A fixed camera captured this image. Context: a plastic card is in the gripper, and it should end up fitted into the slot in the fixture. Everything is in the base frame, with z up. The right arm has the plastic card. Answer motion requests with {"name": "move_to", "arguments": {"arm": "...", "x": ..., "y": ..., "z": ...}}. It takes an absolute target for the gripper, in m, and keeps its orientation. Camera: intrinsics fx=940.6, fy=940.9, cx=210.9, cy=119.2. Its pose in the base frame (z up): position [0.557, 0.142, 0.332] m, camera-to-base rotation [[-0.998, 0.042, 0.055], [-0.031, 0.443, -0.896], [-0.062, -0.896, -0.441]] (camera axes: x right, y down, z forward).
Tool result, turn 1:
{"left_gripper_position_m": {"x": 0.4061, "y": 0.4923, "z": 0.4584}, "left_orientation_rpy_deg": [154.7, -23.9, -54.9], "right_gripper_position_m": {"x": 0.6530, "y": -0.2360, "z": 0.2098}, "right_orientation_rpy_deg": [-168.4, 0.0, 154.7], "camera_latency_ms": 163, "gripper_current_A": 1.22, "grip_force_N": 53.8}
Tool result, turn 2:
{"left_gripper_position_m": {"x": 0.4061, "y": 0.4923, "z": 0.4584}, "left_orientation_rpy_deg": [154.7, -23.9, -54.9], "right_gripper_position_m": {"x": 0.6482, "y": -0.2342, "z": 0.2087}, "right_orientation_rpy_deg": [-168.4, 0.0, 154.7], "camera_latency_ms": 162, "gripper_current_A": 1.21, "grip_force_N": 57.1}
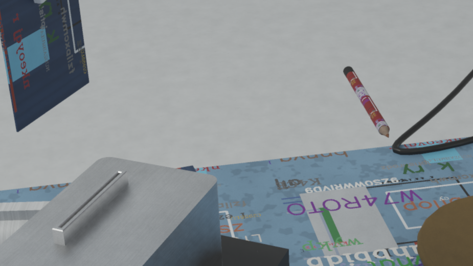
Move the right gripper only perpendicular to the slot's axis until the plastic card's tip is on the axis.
{"name": "move_to", "arguments": {"arm": "right", "x": 0.6410, "y": -0.2500, "z": 0.2087}}
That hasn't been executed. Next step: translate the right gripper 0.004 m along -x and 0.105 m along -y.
{"name": "move_to", "arguments": {"arm": "right", "x": 0.6442, "y": -0.3392, "z": 0.2087}}
